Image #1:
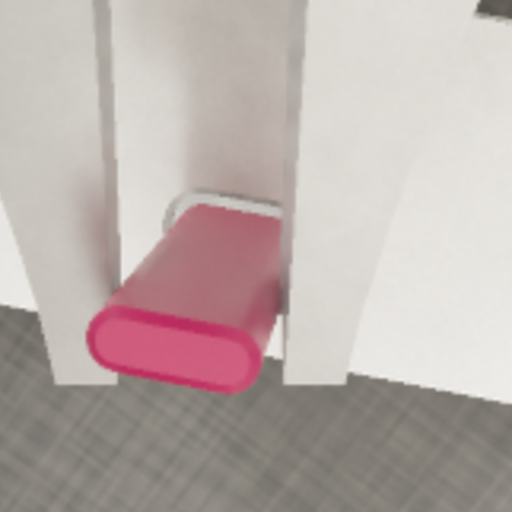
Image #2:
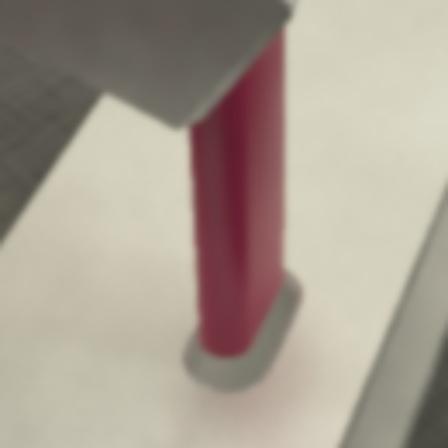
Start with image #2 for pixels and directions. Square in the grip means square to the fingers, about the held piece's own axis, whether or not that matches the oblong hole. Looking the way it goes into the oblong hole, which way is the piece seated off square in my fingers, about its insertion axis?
Clockwise
